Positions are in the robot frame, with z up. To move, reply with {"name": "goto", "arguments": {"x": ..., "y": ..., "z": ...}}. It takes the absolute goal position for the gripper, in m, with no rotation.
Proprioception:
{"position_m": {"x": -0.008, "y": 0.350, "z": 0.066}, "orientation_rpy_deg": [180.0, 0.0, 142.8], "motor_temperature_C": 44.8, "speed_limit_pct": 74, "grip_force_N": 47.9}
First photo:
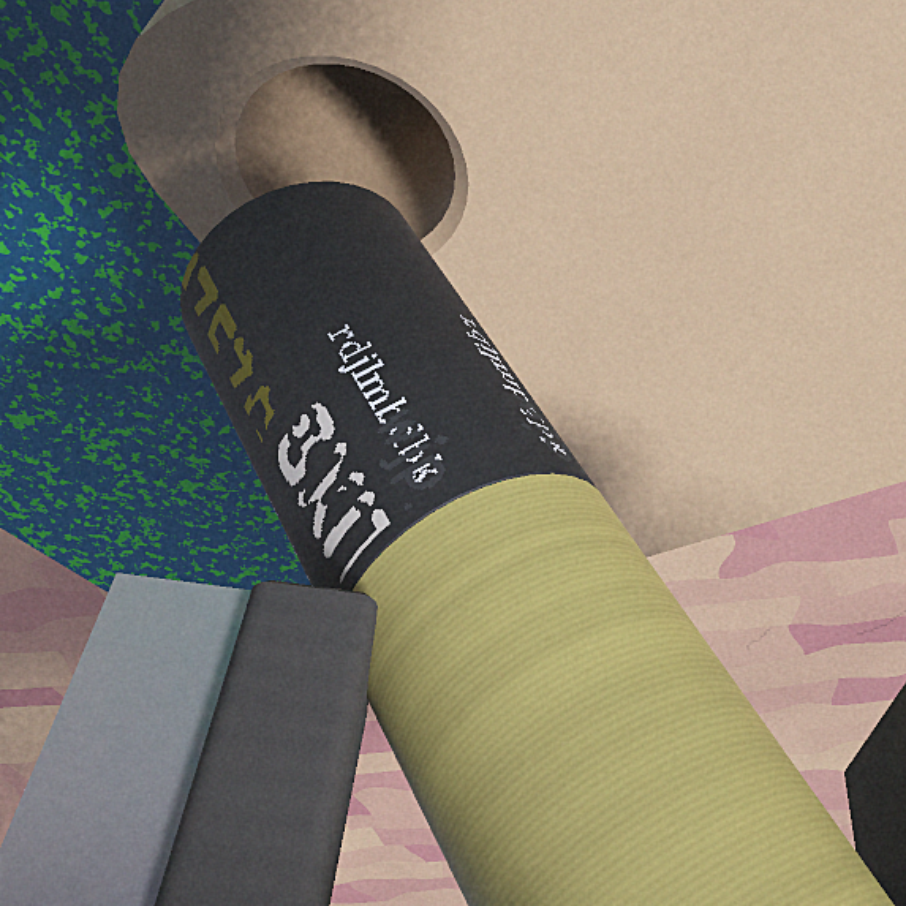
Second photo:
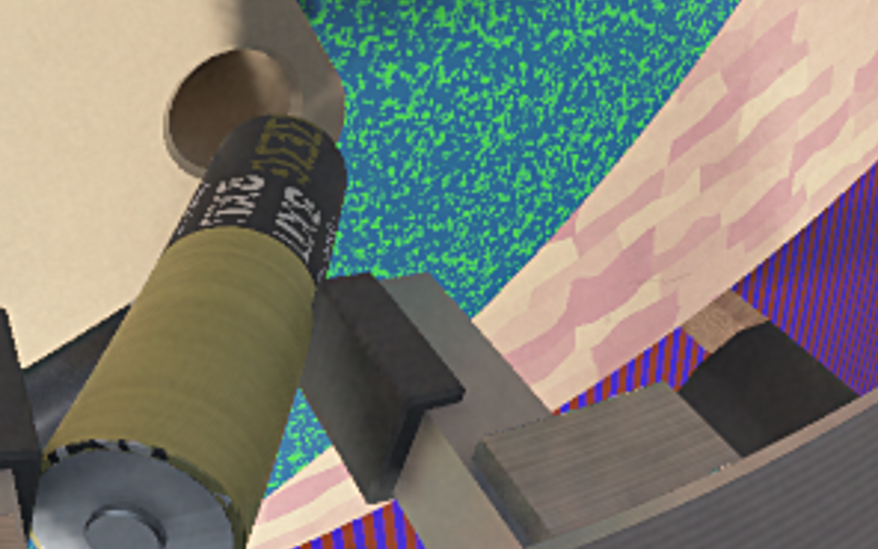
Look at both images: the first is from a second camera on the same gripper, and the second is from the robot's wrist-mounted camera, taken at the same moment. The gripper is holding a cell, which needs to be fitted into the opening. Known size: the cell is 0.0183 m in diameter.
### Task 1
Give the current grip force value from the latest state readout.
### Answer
47.9 N
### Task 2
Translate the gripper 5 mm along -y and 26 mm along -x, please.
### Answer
{"name": "goto", "arguments": {"x": -0.034, "y": 0.345, "z": 0.066}}
